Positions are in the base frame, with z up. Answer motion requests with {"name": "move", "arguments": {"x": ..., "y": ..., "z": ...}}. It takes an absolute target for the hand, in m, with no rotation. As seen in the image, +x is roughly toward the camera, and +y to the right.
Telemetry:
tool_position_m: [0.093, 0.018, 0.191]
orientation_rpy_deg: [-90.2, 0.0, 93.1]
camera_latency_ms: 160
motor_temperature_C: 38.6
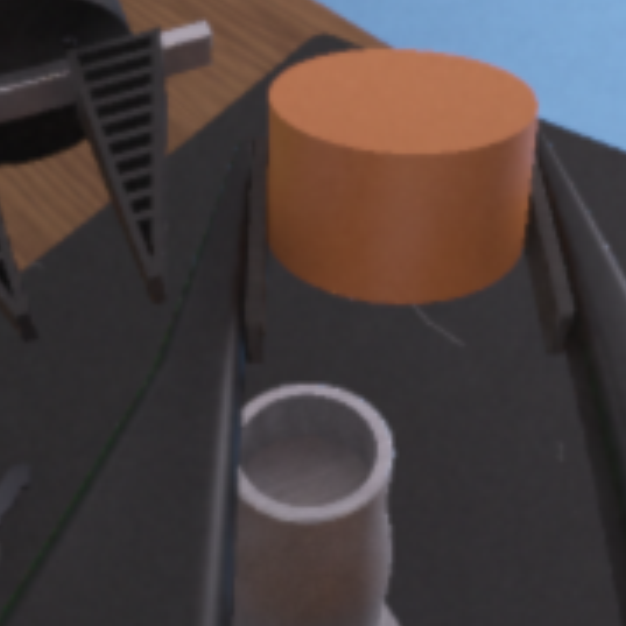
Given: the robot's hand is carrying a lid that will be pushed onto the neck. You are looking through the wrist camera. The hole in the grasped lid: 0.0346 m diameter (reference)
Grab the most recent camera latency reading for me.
160 ms

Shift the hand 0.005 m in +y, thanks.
{"name": "move", "arguments": {"x": 0.093, "y": 0.023, "z": 0.191}}
